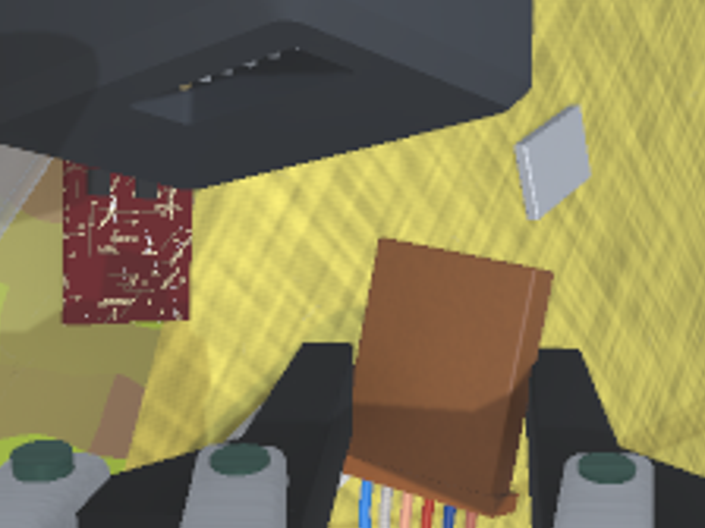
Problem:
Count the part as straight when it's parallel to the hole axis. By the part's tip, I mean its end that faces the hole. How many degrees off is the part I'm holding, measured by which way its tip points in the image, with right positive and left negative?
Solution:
9°

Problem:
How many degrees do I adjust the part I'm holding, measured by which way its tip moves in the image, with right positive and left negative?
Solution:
-9°

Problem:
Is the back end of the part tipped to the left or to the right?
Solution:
left

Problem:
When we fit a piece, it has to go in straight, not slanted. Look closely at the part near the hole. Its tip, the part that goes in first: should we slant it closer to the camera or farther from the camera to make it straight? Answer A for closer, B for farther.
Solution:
B

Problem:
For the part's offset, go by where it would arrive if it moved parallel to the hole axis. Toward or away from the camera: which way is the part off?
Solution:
Away from the camera

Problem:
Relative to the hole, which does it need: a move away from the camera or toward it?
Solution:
toward

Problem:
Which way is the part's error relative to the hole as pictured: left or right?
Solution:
Right

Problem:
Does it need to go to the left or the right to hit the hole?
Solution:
left
